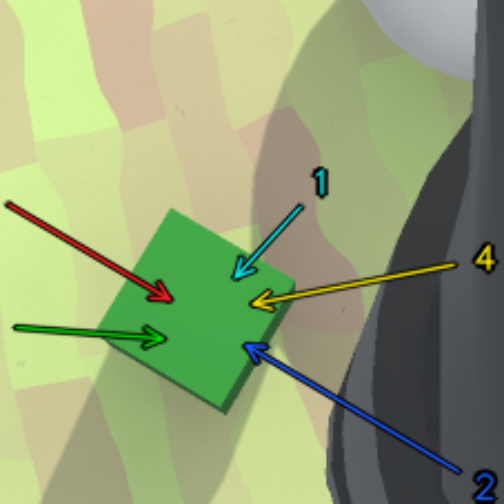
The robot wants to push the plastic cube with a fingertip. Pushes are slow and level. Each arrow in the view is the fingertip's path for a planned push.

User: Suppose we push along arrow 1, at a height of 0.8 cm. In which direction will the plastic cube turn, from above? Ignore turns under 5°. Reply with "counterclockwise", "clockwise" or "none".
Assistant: none
